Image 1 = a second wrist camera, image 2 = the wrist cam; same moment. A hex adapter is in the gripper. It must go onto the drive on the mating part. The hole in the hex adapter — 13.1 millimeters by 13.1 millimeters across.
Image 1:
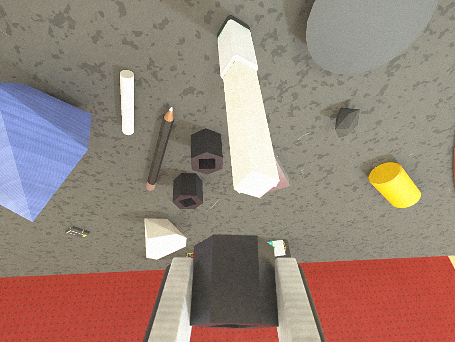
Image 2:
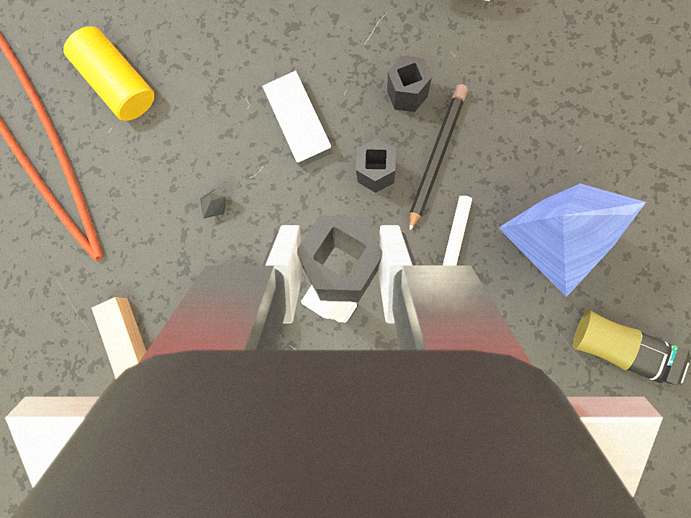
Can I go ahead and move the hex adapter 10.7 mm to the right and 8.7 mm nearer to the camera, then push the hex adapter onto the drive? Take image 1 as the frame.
No. Swing the hex adapter's back end 5° to the right and 5° nearer to the camera, pivoting on its leading end. Then make that move, and guide it straight on.

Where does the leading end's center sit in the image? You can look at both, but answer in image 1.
(234, 245)

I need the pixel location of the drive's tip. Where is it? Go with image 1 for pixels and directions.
(257, 189)

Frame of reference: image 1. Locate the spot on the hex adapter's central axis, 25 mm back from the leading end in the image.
(234, 324)

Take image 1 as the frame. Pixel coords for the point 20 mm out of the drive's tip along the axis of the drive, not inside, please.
(264, 240)

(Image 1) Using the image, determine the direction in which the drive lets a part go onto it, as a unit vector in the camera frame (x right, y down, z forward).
[-0.07, -0.80, 0.60]

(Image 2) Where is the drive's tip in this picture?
(320, 297)

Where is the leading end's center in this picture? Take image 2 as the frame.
(340, 269)

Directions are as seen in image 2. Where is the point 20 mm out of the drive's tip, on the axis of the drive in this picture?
(313, 294)

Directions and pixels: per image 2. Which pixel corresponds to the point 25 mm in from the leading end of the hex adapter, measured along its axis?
(339, 252)

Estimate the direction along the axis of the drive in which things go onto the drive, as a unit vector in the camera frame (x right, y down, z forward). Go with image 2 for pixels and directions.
[0.08, 0.15, 0.99]

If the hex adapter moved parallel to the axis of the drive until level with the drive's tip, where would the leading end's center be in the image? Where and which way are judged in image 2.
(344, 274)

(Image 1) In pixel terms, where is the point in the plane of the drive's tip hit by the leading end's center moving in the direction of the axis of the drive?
(230, 204)
